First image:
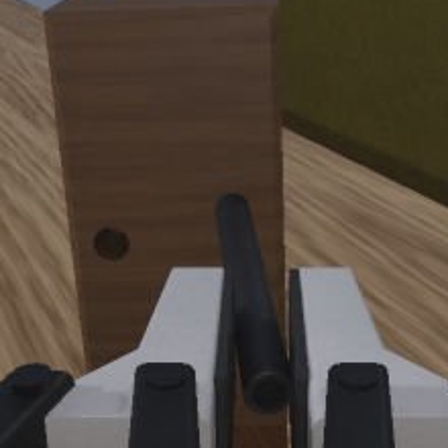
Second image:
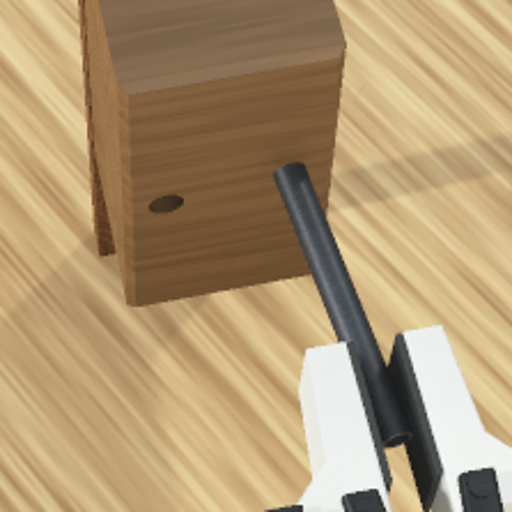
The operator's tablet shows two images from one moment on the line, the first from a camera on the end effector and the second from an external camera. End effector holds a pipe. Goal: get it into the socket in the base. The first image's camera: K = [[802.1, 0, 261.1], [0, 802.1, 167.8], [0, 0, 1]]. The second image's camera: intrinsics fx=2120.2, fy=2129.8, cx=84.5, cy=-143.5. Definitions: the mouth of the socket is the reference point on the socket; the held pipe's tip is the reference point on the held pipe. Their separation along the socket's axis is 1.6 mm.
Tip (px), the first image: x=231, y=208
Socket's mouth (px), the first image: x=111, y=244
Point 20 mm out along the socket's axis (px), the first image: x=92, y=289
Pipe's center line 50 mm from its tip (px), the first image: x=260, y=351
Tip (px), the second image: x=288, y=171
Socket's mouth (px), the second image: x=166, y=204
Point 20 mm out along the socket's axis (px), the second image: x=186, y=290
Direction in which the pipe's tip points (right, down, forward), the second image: [-0.30, -0.78, 0.55]
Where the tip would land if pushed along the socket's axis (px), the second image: x=287, y=164
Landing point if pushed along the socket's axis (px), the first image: x=232, y=205
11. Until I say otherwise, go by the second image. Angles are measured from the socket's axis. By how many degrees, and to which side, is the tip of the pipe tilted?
6° to the left
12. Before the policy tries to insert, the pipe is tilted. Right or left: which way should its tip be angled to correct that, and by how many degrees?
Right, 6 degrees
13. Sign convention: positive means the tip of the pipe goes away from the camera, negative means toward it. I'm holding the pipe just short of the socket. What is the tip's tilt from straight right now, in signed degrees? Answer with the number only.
-3
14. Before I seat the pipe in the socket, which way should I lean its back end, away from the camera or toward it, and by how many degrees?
Toward the camera, by 3 degrees.
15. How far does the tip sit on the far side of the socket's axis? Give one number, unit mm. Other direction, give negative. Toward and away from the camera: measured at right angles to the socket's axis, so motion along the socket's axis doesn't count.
-4.4
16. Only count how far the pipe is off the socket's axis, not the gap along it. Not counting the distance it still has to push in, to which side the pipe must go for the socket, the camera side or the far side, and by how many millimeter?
To the far side, 4.4 mm.
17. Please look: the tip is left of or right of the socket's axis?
Right
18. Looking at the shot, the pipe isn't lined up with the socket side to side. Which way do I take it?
Left
